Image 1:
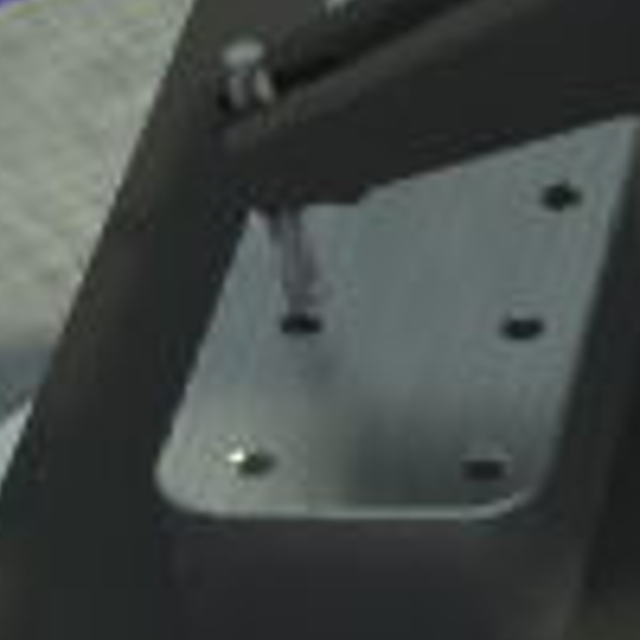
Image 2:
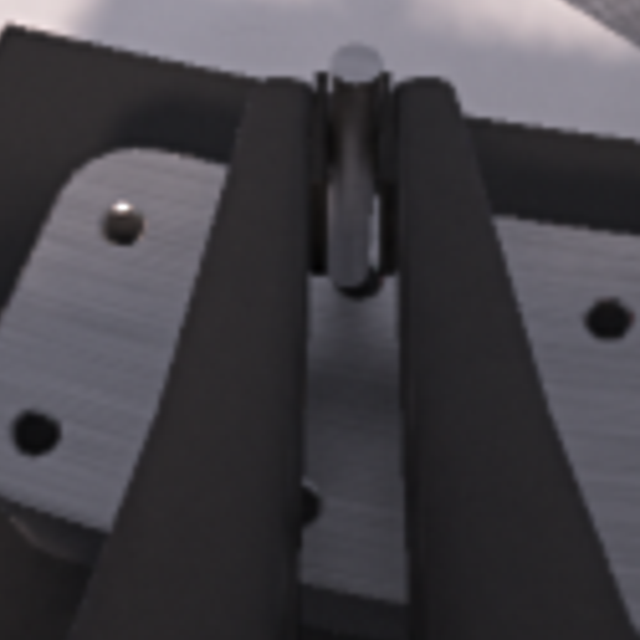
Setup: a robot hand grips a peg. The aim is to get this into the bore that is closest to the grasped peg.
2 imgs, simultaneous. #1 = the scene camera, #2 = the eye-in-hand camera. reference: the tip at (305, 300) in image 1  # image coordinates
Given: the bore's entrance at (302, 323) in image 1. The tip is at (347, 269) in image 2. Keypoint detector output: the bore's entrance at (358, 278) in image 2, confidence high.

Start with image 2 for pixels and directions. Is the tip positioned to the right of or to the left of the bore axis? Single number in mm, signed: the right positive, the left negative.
-1.3

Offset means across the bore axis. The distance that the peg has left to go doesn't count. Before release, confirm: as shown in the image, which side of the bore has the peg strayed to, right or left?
Left

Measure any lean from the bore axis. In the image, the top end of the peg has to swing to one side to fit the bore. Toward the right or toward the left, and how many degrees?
Toward the left, 2°

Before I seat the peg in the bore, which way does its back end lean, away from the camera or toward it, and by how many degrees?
Away from the camera, by 2 degrees.

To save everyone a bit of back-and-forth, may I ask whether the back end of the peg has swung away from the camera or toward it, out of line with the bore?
Away

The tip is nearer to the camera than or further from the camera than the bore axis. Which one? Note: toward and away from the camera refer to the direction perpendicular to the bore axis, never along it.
Nearer

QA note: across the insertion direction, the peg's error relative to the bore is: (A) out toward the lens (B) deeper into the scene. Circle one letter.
A
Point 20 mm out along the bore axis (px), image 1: (272, 186)
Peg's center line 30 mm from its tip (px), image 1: (251, 88)
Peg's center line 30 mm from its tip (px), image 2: (355, 97)
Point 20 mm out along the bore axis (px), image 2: (359, 182)
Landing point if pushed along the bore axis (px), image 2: (347, 287)
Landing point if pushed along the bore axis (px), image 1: (311, 328)
